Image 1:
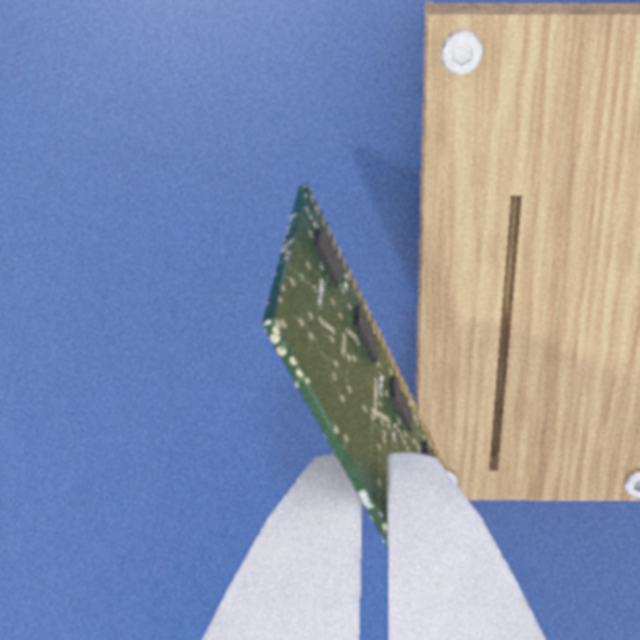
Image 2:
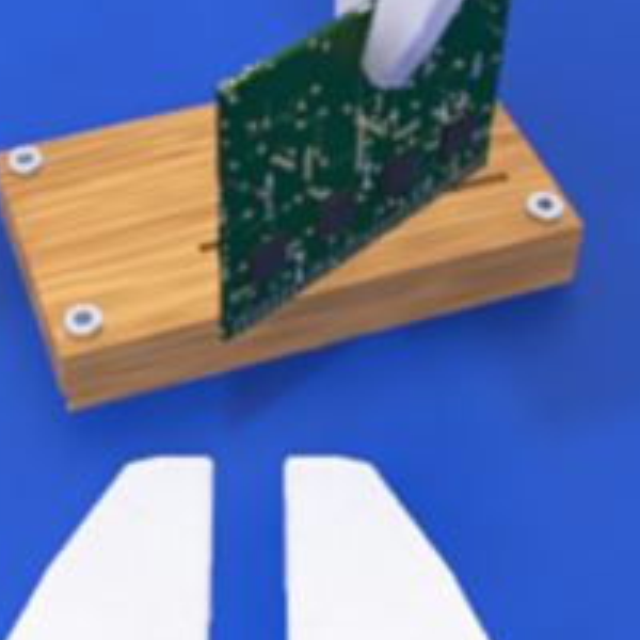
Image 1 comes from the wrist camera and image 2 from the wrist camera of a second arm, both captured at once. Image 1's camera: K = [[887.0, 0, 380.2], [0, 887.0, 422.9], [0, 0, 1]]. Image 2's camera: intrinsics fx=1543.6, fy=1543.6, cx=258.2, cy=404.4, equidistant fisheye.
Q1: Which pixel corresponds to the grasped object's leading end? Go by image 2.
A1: (361, 247)

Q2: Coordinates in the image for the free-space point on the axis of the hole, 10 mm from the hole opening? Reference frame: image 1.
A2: (509, 370)

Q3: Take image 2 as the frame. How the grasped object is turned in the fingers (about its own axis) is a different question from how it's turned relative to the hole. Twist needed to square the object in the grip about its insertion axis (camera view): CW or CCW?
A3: CW

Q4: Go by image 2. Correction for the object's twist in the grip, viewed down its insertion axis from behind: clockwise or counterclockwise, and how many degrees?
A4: Clockwise 23.7°

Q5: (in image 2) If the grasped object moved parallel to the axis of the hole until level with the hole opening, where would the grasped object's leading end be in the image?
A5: (355, 318)

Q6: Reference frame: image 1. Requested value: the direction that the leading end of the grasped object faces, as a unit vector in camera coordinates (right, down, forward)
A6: [0.01, -0.54, 0.84]

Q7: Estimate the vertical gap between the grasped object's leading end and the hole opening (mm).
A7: 17.3 mm

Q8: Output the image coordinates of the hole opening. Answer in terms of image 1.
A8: (504, 345)

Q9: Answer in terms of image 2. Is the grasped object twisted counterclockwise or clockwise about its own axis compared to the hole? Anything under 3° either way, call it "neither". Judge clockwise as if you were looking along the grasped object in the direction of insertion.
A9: counterclockwise

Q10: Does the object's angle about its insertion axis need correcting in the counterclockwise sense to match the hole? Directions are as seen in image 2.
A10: No.

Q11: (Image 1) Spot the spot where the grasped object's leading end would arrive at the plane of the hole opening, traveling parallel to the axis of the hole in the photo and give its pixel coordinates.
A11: (380, 298)

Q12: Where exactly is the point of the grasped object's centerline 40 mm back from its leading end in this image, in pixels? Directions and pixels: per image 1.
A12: (377, 472)

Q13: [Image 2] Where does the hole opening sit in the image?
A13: (357, 210)

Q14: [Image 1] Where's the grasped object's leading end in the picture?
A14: (379, 339)

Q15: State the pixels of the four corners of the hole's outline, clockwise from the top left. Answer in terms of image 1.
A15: (510, 197), (522, 197), (498, 469), (488, 468)

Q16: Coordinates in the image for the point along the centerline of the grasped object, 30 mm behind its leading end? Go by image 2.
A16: (371, 105)

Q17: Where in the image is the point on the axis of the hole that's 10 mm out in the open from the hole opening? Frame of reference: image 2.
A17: (360, 170)

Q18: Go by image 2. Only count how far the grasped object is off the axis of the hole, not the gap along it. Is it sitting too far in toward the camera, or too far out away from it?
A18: Too far in toward the camera

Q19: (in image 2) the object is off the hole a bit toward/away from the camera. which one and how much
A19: toward, 26.4 mm

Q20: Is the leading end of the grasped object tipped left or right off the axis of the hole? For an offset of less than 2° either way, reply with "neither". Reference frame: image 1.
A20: neither
